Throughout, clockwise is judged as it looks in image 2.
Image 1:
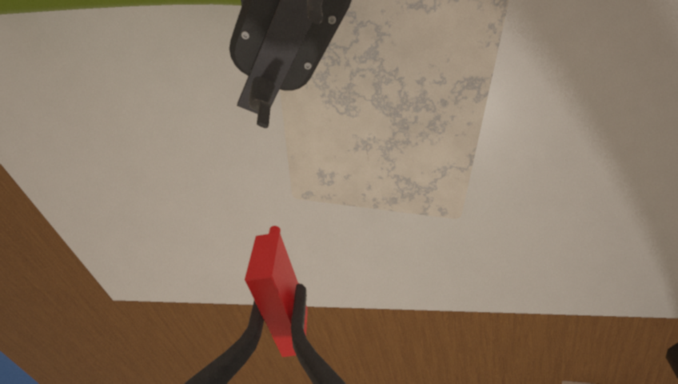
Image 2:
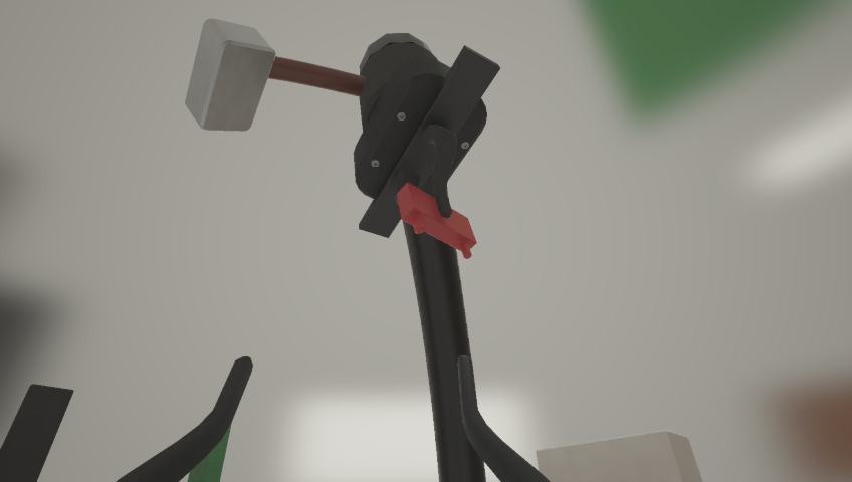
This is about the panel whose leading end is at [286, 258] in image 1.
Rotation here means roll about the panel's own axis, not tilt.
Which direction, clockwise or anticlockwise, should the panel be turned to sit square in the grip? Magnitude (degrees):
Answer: 11° anticlockwise

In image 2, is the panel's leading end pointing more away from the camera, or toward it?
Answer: Toward
